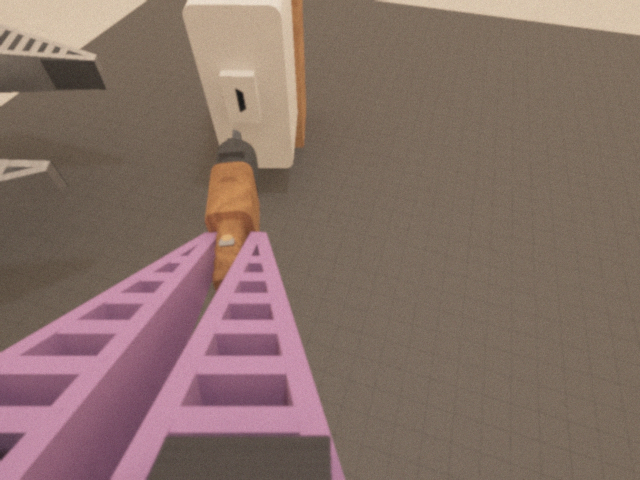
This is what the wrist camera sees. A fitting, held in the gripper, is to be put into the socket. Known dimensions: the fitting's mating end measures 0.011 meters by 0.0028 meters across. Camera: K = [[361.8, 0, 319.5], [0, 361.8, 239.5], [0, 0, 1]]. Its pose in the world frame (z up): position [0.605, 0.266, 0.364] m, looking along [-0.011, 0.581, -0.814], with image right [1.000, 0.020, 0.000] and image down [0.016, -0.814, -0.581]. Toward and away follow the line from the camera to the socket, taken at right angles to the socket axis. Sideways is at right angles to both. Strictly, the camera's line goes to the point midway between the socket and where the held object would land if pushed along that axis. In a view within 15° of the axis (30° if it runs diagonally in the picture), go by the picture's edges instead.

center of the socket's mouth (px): [241, 100]
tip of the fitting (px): [238, 140]
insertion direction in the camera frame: [0.02, -0.81, 0.58]
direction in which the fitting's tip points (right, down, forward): [-0.12, -0.75, 0.65]
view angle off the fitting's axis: 34°
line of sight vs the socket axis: 36°
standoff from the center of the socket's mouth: 22.4 mm
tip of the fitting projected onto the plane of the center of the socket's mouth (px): [246, 106]
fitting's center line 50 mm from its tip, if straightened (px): [215, 243]
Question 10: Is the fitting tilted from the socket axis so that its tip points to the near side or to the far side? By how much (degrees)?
far side, 8°
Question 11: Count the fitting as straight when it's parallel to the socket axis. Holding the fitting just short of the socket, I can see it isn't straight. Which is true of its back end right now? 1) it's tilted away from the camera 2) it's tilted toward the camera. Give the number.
2
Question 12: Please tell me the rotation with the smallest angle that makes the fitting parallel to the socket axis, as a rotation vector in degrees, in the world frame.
[5, 0, -8]
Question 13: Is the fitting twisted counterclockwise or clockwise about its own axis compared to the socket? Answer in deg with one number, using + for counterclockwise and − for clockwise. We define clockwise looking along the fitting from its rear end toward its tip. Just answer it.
1
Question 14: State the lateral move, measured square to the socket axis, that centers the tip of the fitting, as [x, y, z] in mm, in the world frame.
[-1.9, 0.0, 2.8]
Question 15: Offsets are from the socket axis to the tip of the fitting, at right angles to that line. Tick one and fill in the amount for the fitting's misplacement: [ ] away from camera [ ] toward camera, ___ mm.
Away from camera, 1.9 mm
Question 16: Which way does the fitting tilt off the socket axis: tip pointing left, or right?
left
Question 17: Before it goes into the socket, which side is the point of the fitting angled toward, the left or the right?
It's angled toward the left.
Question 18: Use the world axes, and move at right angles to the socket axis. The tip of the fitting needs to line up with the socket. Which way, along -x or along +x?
-x
